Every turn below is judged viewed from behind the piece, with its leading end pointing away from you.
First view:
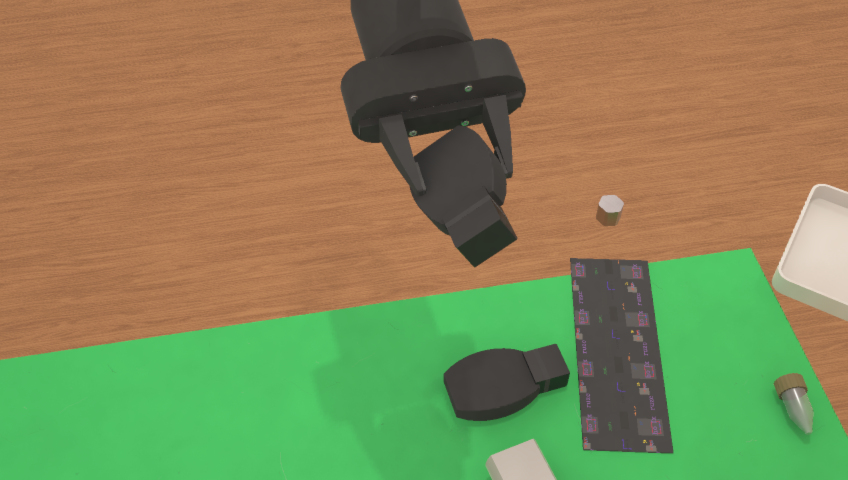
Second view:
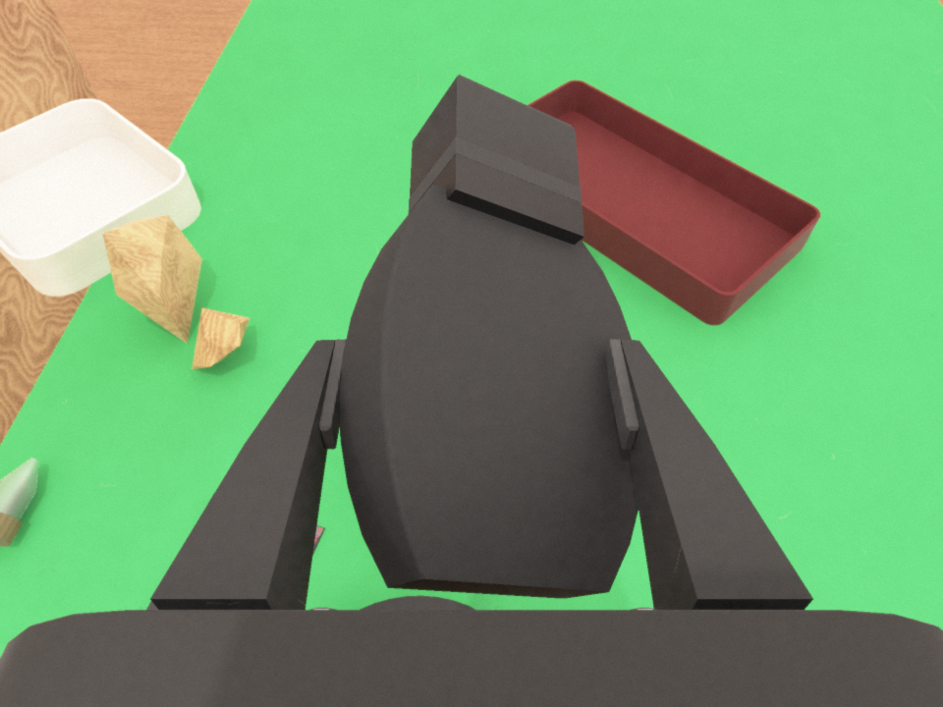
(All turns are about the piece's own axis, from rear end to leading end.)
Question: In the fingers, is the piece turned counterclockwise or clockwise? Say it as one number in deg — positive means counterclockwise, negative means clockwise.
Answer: -29.6
